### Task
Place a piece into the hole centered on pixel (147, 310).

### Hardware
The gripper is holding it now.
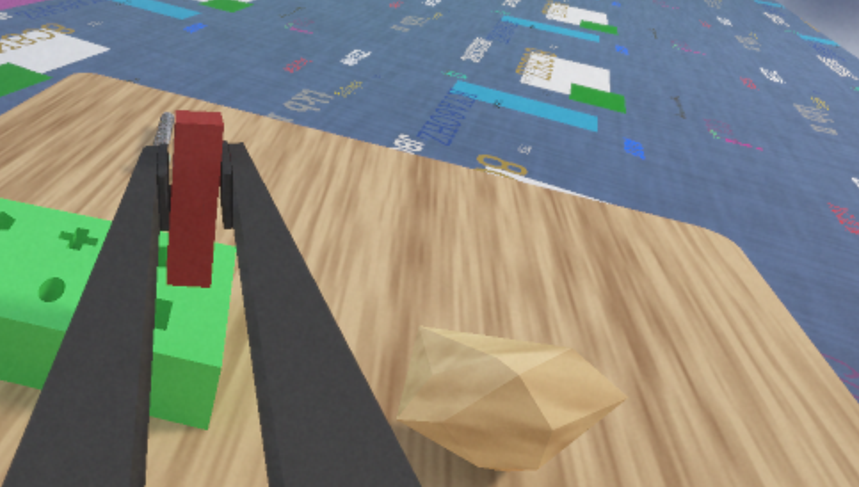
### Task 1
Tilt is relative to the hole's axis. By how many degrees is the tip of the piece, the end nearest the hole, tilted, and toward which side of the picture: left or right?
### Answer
5.2° to the right

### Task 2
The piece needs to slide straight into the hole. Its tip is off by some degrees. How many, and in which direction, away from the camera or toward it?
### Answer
6.3 degrees, toward the camera.

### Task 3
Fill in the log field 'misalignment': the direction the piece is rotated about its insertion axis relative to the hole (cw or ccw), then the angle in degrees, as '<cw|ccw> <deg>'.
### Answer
ccw 7.9

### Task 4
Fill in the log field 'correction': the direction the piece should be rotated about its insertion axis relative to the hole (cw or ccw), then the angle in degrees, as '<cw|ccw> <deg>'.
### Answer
cw 7.9

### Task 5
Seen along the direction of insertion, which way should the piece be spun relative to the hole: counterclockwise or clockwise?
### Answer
It should be spun clockwise.

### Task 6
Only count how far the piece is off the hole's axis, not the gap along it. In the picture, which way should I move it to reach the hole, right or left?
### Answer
left

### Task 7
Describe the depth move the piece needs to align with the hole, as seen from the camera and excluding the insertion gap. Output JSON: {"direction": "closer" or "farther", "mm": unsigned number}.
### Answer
{"direction": "farther", "mm": 3.2}

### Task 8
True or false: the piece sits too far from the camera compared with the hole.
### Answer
False
